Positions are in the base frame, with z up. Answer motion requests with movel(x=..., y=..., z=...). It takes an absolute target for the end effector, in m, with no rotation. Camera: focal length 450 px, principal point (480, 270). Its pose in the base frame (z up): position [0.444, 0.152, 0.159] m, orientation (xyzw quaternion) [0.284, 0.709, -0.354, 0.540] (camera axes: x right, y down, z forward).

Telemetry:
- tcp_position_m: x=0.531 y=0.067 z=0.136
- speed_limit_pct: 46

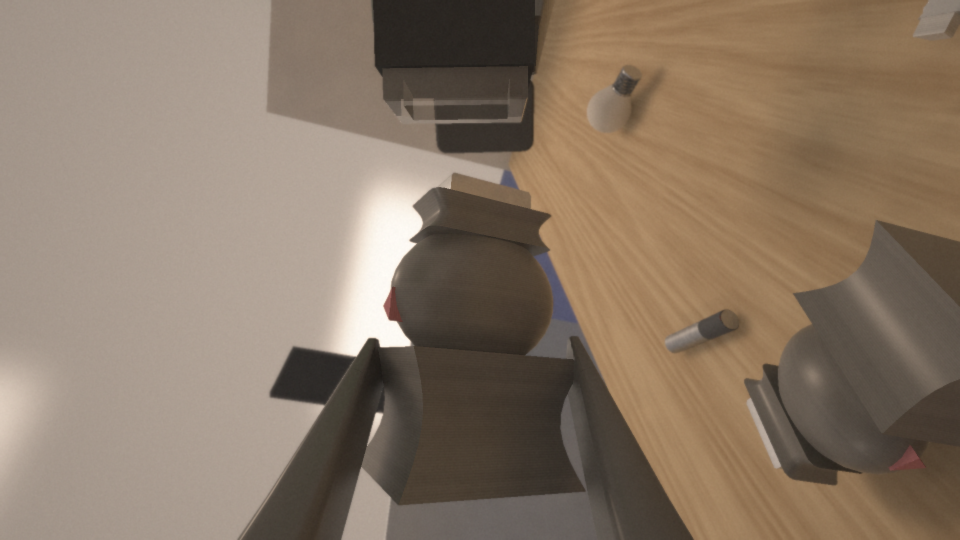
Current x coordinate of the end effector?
0.531 m
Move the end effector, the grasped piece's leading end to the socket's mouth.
movel(x=0.514, y=0.061, z=0.147)
